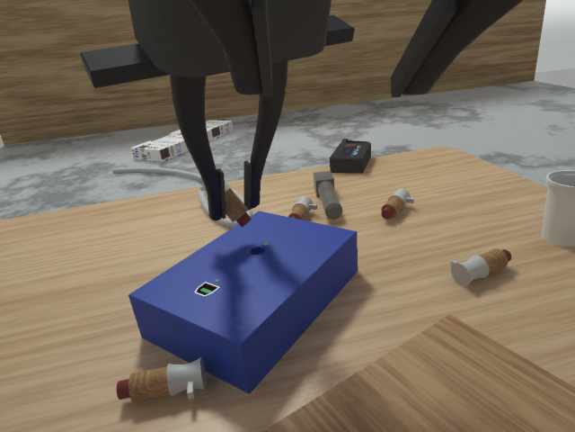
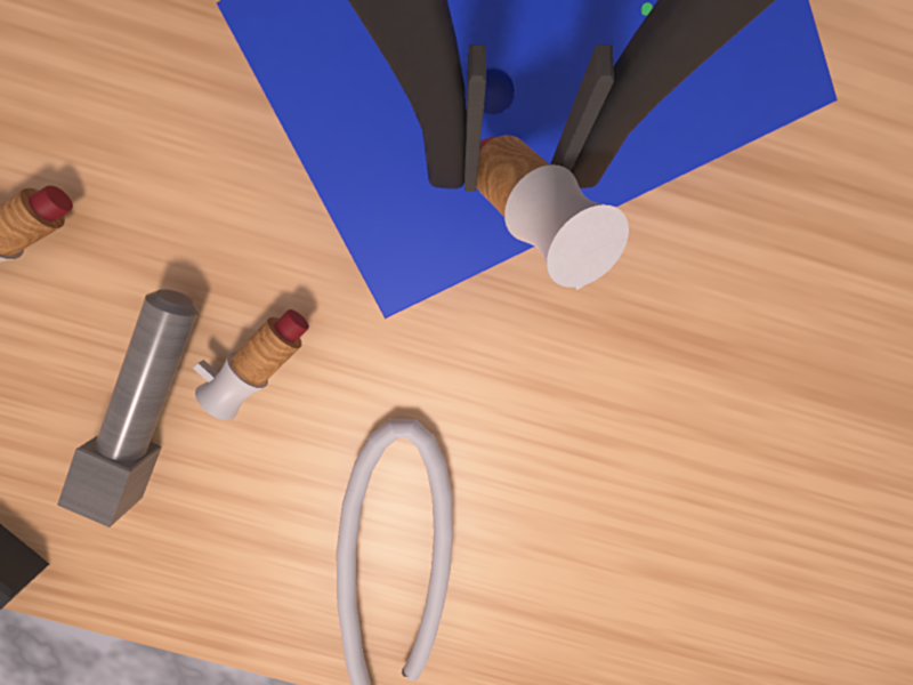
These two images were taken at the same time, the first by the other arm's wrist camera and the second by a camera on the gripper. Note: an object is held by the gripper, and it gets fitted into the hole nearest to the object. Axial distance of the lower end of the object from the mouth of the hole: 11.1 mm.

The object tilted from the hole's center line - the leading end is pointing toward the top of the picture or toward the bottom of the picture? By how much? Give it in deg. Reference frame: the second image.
25 degrees up
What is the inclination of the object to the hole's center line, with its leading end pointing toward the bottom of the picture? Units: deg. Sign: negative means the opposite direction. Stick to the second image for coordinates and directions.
-25
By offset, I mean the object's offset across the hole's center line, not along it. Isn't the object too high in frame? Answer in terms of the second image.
No
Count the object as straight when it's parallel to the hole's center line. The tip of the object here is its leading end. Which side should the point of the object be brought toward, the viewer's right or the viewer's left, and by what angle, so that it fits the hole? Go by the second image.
The viewer's right, 23°
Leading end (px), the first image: (246, 223)
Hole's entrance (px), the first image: (257, 250)
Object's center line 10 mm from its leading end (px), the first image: (234, 208)
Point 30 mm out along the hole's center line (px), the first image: (250, 198)
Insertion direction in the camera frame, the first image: [0.09, 0.90, 0.43]
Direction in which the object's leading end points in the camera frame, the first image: [0.62, 0.77, 0.17]
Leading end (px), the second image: (488, 155)
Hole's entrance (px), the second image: (493, 91)
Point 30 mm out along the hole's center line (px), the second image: (501, 49)
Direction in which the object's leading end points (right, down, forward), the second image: [-0.36, -0.62, 0.69]
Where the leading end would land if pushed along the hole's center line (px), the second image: (487, 160)
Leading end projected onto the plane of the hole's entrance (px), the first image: (249, 240)
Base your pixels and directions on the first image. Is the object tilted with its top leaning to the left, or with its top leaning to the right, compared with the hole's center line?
Left
